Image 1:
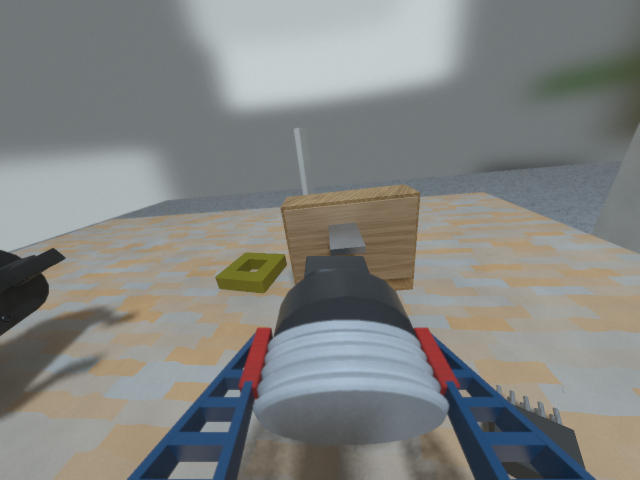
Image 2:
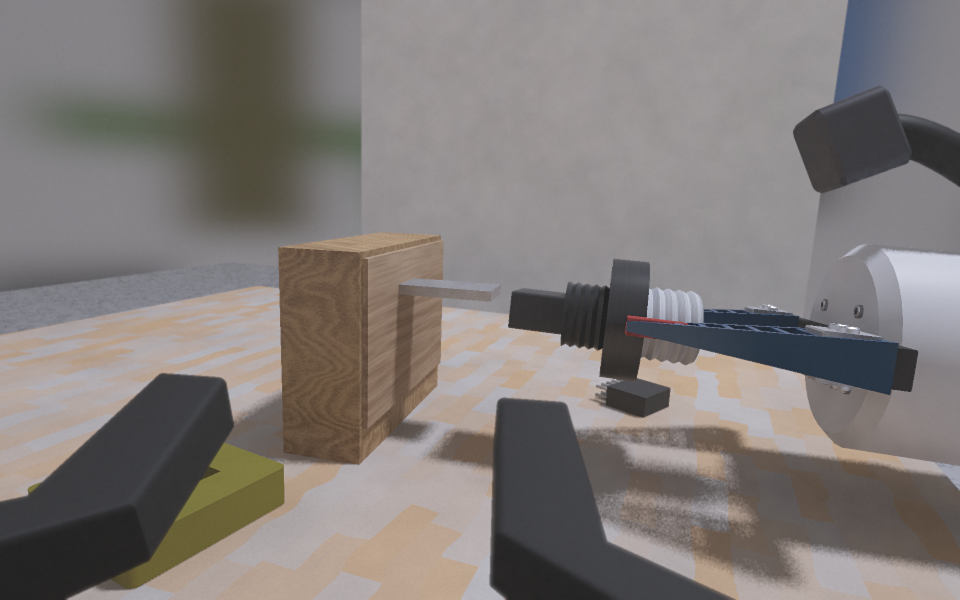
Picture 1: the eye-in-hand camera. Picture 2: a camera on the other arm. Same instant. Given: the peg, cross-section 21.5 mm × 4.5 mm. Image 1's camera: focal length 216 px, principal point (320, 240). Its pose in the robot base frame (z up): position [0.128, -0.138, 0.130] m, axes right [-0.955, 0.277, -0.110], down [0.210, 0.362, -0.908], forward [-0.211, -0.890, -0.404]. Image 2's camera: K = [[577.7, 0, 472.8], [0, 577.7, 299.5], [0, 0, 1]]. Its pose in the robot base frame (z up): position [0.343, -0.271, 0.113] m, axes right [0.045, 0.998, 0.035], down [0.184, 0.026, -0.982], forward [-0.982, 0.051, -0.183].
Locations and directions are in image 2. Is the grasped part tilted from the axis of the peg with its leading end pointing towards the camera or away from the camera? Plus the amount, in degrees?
Towards, 0.8°

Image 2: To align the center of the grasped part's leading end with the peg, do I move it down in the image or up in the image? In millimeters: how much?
Up, 5.5 mm

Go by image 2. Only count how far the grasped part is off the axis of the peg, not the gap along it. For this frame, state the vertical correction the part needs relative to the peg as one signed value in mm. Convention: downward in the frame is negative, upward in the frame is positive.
+5.5 mm

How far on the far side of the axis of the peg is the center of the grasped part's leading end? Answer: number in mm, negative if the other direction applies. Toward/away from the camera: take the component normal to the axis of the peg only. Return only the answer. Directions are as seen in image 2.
-8.1

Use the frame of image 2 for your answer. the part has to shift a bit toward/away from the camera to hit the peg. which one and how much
away, 8.1 mm

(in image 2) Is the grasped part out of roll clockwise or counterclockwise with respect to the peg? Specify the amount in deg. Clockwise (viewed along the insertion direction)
Clockwise, 6.3°

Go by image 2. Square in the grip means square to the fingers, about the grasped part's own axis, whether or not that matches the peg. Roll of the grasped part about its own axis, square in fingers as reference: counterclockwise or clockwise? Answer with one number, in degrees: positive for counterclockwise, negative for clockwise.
0.0

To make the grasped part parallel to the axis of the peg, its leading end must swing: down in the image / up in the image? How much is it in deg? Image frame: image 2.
Down, 2.2°
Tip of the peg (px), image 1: (347, 251)
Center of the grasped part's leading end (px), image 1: (334, 267)
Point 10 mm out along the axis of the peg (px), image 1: (349, 259)
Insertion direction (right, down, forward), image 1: [0.01, -0.41, 0.91]
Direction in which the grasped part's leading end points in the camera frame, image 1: [0.00, -0.44, 0.90]
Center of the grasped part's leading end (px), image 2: (515, 306)
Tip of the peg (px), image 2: (496, 292)
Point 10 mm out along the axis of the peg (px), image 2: (517, 294)
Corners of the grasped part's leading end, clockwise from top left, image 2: (511, 291), (523, 287), (519, 320), (507, 328)
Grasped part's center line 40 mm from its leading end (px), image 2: (609, 318)
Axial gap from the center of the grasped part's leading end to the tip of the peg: 10.9 mm
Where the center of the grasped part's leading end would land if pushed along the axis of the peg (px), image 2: (491, 304)
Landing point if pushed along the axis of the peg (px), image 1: (333, 258)
